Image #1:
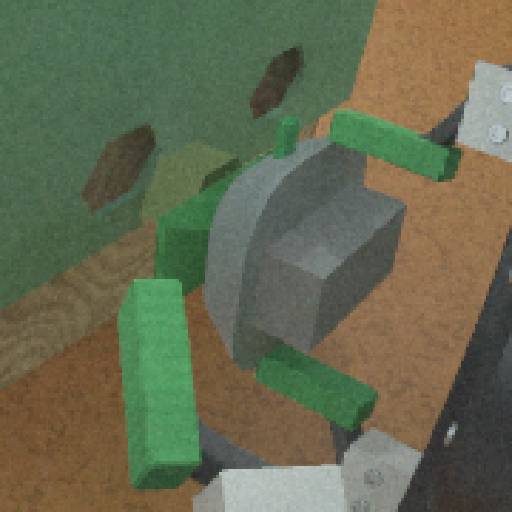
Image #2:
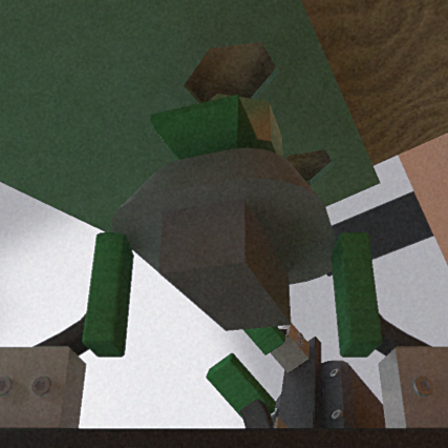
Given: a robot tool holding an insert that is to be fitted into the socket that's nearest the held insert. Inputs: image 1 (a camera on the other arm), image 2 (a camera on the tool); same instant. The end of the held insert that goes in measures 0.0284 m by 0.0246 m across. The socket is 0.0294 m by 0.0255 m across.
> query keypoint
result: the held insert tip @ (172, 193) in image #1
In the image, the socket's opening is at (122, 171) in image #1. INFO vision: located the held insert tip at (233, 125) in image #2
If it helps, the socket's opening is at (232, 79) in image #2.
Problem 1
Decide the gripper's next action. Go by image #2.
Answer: Swing the insert's back end 13° to the right and 4° away from the viewer, pivoting on its leading end. Twist it 8° anticlockwise, as seen from its back end. Shift the insert 3.7 mm to the right. Then slide it straight in.
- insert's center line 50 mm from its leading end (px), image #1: (350, 269)
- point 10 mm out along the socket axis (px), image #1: (149, 192)
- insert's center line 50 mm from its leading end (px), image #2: (233, 291)
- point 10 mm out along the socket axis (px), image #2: (240, 105)
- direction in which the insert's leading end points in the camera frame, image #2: [0.00, -0.90, 0.43]
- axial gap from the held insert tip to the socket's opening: 16.2 mm
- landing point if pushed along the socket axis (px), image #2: (220, 82)
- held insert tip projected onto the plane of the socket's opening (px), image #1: (127, 158)
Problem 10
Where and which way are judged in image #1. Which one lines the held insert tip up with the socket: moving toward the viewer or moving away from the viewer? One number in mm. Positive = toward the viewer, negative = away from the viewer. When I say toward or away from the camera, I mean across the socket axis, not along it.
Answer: -1.8
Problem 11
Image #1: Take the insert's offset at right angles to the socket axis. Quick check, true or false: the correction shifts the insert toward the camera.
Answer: False
